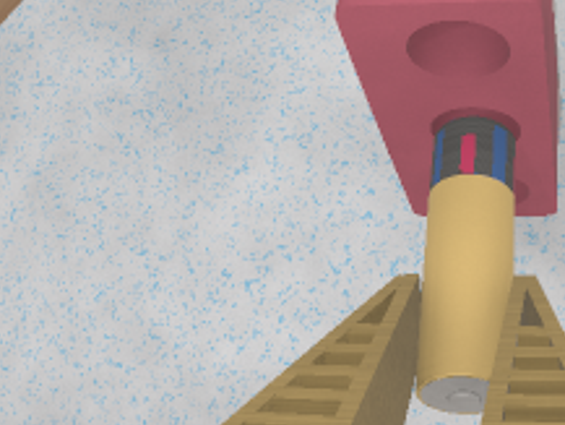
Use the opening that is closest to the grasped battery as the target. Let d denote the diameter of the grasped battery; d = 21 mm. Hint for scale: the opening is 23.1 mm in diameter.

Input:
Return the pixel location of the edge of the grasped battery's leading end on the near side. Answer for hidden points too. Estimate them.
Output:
[476, 115]
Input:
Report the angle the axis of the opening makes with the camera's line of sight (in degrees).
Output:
61 degrees
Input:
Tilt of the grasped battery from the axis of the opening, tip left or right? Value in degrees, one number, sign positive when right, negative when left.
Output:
0
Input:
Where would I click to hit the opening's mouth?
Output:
[475, 130]
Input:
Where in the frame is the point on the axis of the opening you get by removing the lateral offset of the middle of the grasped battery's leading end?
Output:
[475, 137]
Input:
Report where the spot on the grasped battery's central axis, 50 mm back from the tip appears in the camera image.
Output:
[466, 315]
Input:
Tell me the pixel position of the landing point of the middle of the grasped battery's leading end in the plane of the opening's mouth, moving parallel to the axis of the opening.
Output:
[475, 135]
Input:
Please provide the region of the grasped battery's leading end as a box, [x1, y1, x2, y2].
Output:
[433, 115, 515, 167]
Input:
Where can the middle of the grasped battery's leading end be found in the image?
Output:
[474, 142]
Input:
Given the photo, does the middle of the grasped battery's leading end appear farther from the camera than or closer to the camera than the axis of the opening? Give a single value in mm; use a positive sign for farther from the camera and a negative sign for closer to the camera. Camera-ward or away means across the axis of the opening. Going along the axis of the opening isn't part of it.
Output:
3
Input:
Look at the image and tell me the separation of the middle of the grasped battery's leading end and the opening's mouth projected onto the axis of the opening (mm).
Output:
2 mm
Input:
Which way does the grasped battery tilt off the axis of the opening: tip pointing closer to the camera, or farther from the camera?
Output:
Farther
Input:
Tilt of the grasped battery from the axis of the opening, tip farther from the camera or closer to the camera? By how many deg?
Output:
Farther, 11 degrees
